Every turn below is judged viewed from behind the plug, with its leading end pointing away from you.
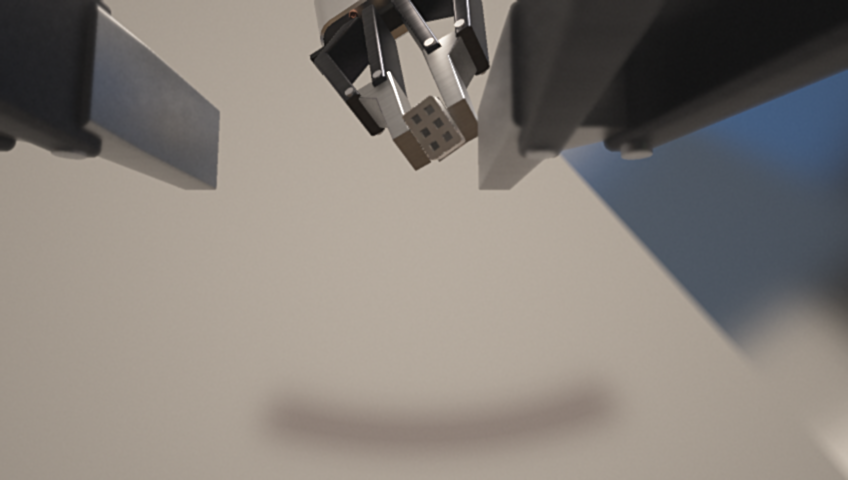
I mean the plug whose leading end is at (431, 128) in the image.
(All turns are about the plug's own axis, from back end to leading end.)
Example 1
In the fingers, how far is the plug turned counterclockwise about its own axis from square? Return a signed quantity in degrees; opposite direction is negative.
-6

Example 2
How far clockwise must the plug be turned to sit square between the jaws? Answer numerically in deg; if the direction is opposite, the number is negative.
-6
